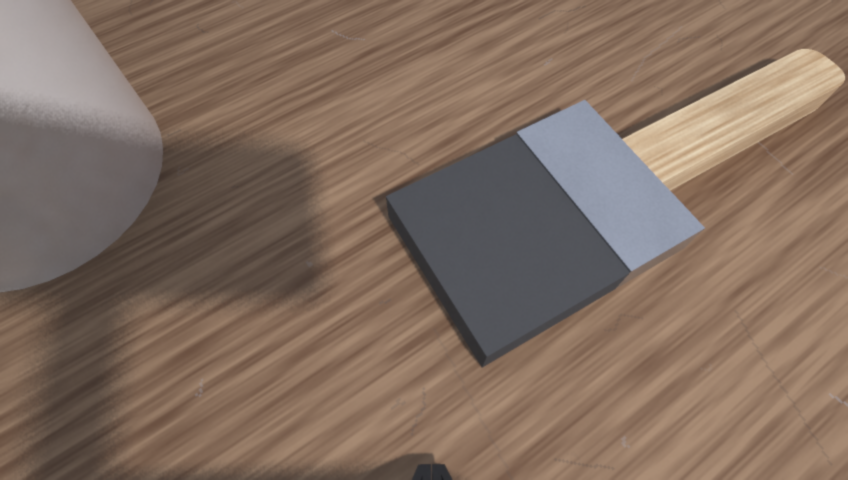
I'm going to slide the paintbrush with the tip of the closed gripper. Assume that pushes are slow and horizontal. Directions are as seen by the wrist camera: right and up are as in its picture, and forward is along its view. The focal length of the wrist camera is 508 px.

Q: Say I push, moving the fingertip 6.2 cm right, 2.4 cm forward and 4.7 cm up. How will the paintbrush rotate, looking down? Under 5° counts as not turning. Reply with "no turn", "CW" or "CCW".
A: no turn

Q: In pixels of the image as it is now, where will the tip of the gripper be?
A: (651, 269)

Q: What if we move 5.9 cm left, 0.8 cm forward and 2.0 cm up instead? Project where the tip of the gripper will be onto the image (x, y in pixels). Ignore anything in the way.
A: (196, 379)
